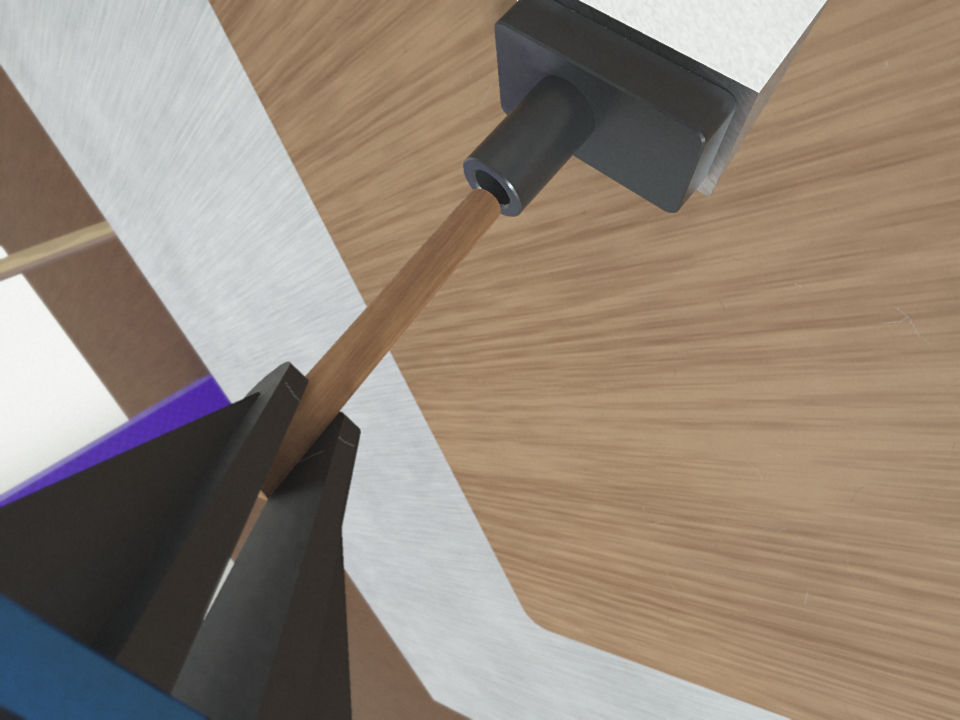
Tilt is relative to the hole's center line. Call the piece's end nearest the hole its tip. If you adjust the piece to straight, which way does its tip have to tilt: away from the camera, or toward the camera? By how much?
Toward the camera, 20 degrees

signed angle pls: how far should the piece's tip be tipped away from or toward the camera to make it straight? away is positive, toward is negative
-20°

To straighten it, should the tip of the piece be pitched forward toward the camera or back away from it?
The tip should be pitched forward toward the camera.

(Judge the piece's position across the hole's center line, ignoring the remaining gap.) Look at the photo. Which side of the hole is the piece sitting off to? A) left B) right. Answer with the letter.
B

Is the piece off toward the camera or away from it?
toward
